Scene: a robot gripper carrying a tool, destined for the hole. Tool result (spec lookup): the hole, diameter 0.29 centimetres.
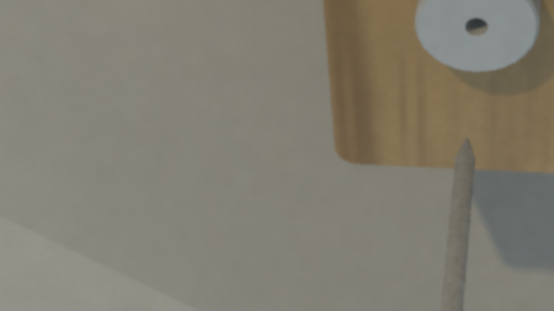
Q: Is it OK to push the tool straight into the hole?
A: Yes. It's lined up and straight, so push it straight in.
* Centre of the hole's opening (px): (476, 26)
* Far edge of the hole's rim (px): (475, 35)
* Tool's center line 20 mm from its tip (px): (455, 262)
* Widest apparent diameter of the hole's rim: 23 px
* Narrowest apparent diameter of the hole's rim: 18 px
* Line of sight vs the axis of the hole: 40°
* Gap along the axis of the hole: 20 mm
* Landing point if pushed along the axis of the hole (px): (476, 27)
